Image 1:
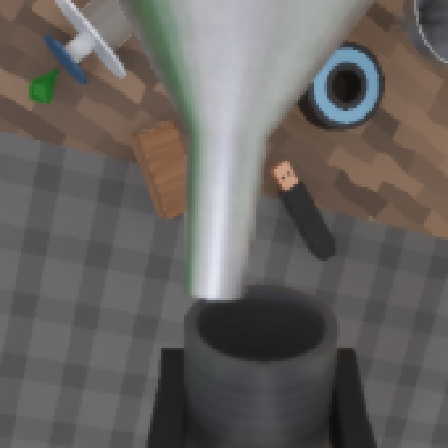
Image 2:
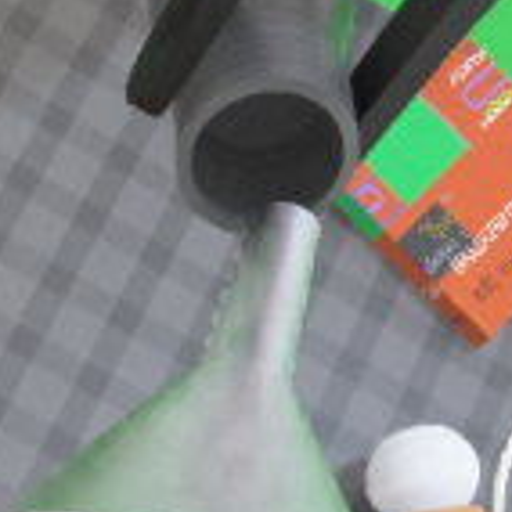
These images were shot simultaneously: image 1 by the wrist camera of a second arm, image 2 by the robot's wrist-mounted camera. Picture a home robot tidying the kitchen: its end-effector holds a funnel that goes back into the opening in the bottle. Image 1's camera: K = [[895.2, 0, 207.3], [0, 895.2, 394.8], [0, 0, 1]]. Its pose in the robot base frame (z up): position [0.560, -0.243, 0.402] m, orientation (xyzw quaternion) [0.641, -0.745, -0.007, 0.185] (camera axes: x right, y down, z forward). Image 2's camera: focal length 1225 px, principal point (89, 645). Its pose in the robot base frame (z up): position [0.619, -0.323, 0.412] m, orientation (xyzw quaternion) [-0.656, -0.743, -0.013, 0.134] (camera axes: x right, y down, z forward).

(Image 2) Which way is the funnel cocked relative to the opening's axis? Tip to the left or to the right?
Right

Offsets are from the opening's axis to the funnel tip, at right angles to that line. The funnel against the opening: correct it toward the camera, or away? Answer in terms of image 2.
toward the camera

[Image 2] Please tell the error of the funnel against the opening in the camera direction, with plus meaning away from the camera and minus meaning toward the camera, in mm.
+8.4 mm

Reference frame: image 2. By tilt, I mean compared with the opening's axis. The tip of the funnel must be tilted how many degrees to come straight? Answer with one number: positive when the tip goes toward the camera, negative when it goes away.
-12°

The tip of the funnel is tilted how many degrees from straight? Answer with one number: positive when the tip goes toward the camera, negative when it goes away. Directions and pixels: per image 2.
+12°
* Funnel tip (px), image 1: (214, 293)
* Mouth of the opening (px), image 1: (261, 323)
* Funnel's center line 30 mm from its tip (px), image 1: (232, 75)
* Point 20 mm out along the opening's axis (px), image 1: (266, 193)
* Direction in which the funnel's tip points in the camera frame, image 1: [-0.08, 0.95, 0.29]
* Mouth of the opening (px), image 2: (266, 161)
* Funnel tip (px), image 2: (283, 225)
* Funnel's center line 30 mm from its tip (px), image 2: (228, 435)
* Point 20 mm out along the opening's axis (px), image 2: (277, 274)
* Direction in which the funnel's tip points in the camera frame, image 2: [0.26, -0.93, 0.27]
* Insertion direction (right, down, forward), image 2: [0.01, -0.85, 0.53]
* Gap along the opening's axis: 1.8 mm
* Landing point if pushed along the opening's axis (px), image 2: (282, 216)
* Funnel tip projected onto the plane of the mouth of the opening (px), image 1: (214, 303)
